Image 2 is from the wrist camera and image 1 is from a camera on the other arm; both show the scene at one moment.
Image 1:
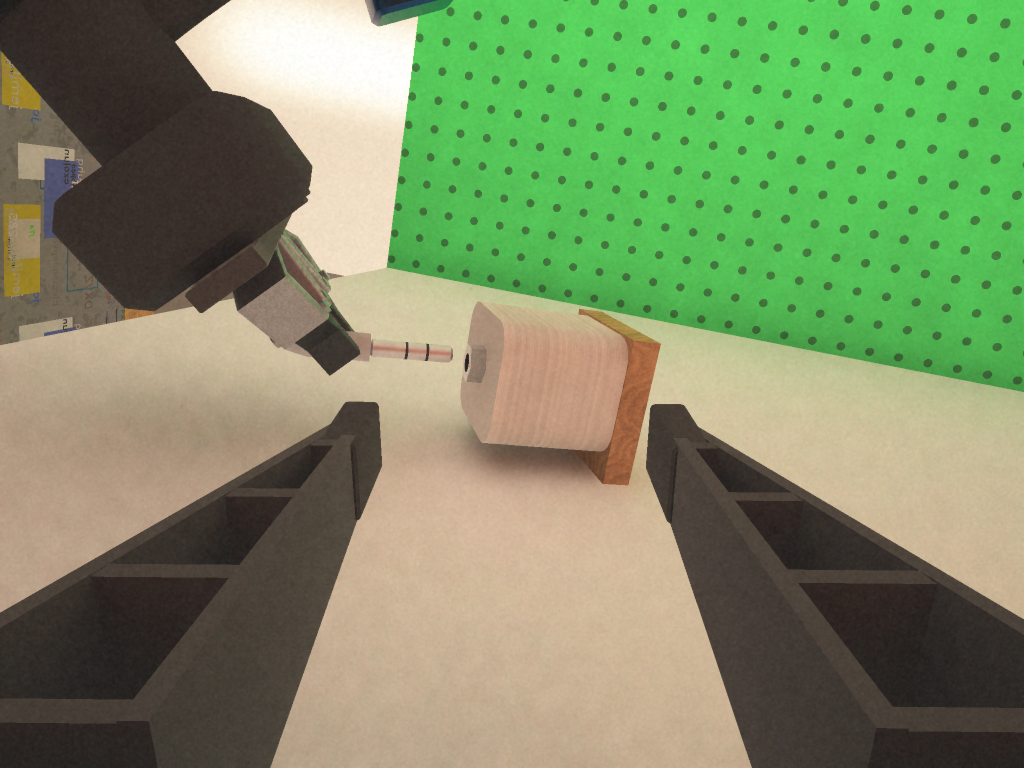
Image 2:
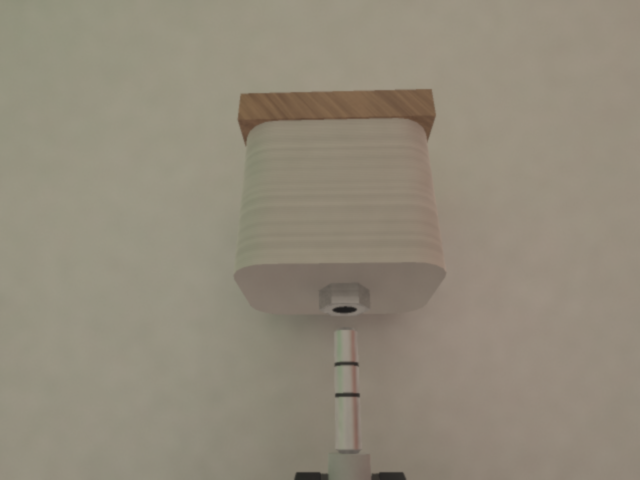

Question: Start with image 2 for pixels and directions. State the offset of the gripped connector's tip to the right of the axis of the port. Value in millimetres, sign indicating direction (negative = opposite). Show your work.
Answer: Tip at (345, 328), port at (344, 309)
Gap along the axis ≈ 6.1 mm
Pushed straight in, it lands at (344, 307)
Its miss has a component of 0.2 px right
Scale that way ≈ 3.57 px/mm
Offset = 0.2 / 3.57 = 0.1 mm
Answer: 0.1

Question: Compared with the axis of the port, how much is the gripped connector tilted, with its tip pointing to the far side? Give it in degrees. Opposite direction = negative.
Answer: -1

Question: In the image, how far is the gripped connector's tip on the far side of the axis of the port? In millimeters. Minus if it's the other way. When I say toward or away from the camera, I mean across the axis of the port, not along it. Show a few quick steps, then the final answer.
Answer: Image 2: tip at (345, 328), port at (344, 309)
Image 1: tip at (451, 354), port at (466, 362)
Let g be the gap along the axis, d the offset away from image 2's camera, and s the offset to the right in image 2
s ≈ 0.1 mm
In image 2 it looks 5.1 mm out along the axis: 0.96 g + 0.28 d = 5.1
In image 1 it looks -2.4 mm across the axis (down is positive): 0.98 d + 0.21 s = -2.4
Solving: g = 6.0 mm, d = -2.5 mm
Answer: -2.5
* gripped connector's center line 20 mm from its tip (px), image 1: (397, 349)
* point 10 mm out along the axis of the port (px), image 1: (440, 359)
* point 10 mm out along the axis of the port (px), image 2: (345, 345)
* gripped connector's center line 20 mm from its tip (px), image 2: (347, 408)
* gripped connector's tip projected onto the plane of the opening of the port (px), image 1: (467, 356)

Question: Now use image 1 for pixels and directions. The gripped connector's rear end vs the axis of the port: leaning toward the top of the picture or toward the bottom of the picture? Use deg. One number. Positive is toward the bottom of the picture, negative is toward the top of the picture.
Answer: 1

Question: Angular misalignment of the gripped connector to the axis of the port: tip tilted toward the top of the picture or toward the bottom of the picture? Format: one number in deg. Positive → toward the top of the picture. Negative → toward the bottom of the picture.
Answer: 1

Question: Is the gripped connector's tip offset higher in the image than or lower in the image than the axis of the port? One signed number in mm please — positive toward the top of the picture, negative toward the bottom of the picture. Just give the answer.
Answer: 2.4

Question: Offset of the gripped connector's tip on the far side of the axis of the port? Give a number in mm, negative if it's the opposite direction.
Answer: -0.6
